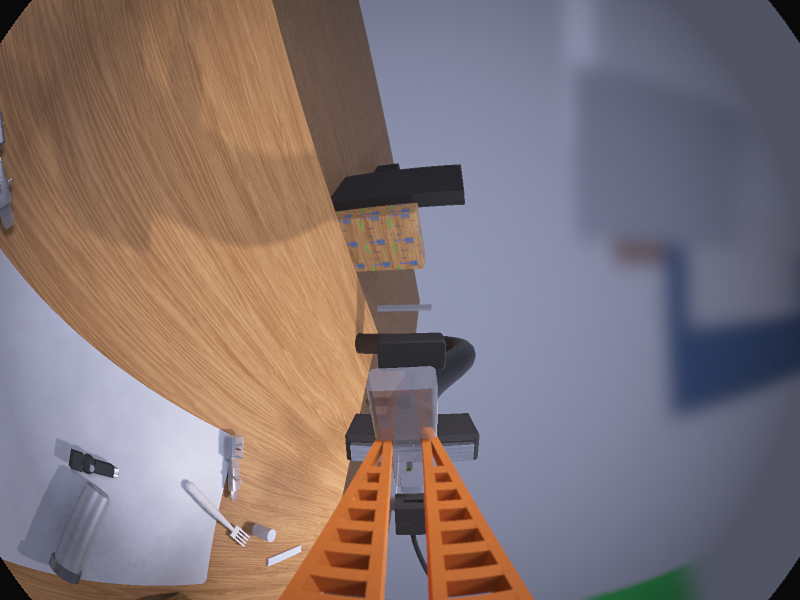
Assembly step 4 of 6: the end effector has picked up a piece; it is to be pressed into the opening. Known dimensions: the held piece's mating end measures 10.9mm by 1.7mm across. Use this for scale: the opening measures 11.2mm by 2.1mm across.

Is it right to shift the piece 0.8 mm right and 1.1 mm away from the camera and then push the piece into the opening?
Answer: Not yet. That move goes the wrong way. Tilt the piece's rear end 3° right and 10° away from the camera, pivoting on its tip. Shift the piece 0.8 mm right and 1.1 mm toward the camera. Then push it straight in.
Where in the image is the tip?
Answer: [411, 493]
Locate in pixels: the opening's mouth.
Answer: [413, 500]
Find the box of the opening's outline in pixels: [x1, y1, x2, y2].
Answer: [403, 499, 423, 502]
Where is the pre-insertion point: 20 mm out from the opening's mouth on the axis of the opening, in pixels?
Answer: [413, 479]
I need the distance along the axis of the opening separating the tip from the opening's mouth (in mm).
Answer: 6.1
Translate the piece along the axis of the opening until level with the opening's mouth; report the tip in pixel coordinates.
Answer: [411, 499]
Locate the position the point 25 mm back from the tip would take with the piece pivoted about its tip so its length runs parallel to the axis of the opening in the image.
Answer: [412, 464]
